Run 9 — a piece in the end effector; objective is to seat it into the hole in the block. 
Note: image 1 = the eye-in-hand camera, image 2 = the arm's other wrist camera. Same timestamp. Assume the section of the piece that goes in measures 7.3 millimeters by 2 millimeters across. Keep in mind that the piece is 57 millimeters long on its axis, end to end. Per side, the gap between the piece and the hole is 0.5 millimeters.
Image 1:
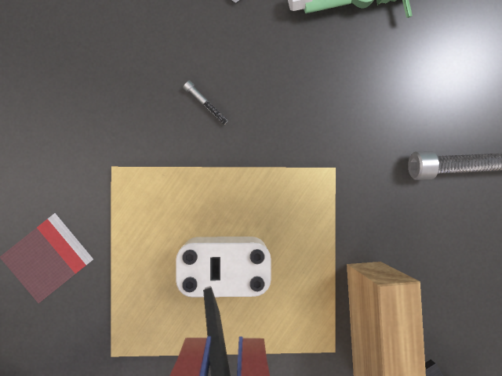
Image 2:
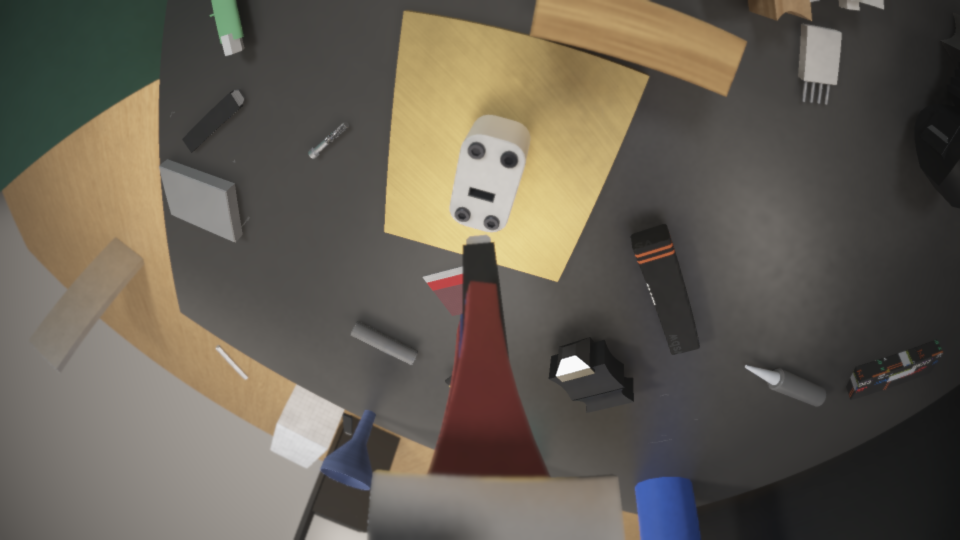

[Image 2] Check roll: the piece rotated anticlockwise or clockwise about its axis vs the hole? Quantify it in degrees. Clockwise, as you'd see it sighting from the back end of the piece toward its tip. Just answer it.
17° anticlockwise
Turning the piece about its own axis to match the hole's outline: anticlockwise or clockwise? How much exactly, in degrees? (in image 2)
17° clockwise
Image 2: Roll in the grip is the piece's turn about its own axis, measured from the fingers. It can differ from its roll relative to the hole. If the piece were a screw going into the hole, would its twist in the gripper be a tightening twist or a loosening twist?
It would be a loosening twist of 16 degrees.
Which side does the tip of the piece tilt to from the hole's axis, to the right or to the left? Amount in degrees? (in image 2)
12° left
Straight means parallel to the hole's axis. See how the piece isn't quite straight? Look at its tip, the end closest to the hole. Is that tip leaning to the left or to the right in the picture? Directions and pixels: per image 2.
Left
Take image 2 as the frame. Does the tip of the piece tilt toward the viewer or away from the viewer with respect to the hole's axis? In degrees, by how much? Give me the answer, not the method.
8° away
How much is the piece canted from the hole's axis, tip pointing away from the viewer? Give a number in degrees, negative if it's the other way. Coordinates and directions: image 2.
8
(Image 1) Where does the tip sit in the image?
(210, 293)
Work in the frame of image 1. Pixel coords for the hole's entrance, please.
(215, 268)
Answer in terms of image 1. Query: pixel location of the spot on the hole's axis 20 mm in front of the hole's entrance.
(212, 281)
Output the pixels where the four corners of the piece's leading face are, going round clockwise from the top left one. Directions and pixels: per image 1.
(206, 287), (210, 285), (214, 299), (210, 300)
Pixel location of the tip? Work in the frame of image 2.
(478, 237)
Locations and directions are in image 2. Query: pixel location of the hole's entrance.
(481, 194)
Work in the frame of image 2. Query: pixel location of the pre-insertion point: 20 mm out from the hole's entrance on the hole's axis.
(468, 230)
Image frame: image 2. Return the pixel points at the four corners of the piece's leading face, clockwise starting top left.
(469, 236), (486, 234), (486, 238), (469, 240)
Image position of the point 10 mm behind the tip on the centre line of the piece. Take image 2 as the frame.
(479, 257)
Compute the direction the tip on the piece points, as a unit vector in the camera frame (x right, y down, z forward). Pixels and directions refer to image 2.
[-0.03, -0.63, 0.78]
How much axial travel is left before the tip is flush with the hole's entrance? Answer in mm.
21.3 mm
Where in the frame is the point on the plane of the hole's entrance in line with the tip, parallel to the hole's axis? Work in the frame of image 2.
(490, 198)
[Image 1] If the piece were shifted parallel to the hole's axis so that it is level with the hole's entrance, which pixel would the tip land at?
(213, 277)
